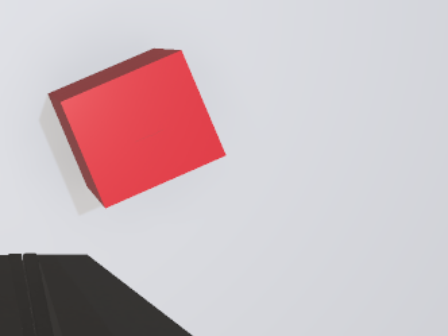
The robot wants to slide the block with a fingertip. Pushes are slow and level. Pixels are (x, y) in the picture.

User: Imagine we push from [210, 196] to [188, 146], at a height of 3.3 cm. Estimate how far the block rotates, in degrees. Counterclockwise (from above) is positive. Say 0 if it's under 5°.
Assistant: 13
